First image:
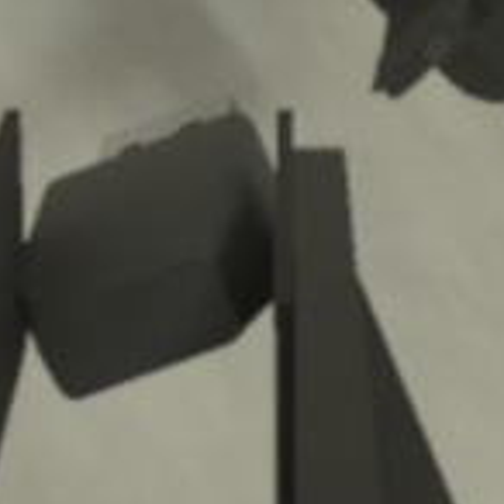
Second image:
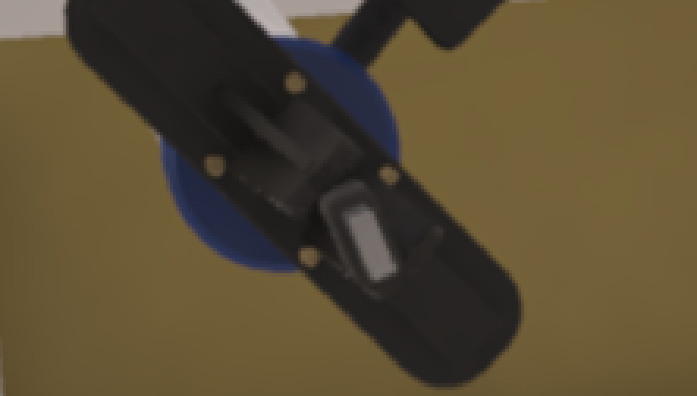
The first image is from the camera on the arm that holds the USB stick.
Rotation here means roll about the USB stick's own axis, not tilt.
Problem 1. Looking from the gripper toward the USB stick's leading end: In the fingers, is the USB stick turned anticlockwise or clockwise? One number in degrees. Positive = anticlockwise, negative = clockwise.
22.3
